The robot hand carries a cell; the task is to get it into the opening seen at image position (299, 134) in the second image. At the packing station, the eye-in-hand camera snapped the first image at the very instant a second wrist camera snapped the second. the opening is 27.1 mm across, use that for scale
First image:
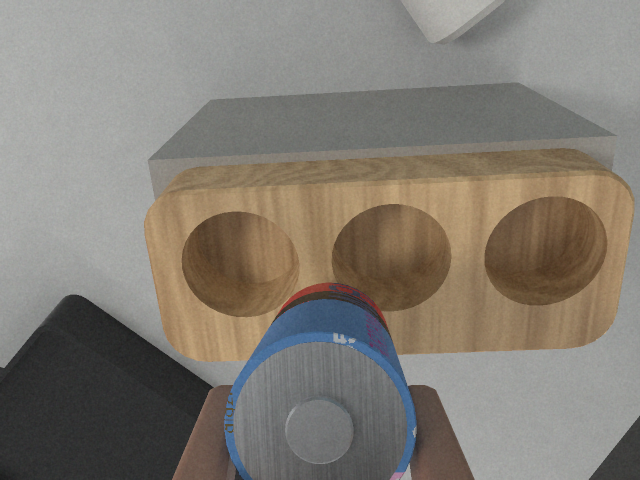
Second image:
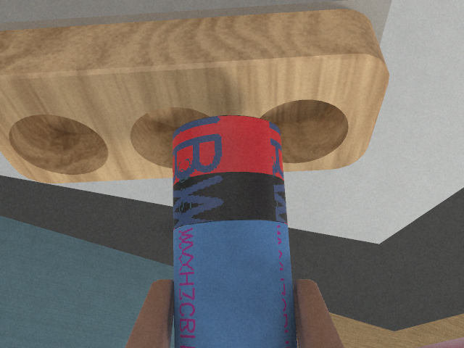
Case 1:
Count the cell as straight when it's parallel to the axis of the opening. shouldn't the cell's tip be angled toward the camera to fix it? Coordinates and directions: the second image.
no
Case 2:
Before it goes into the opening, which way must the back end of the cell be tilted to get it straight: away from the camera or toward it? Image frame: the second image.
The back end must be tilted 21° toward the camera.
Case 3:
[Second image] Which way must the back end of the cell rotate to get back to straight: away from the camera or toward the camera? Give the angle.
Toward the camera, 21°
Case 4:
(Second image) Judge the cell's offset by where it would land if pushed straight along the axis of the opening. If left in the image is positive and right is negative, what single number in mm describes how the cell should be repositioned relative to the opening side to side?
-19.0 mm
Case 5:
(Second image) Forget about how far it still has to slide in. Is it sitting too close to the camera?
Yes
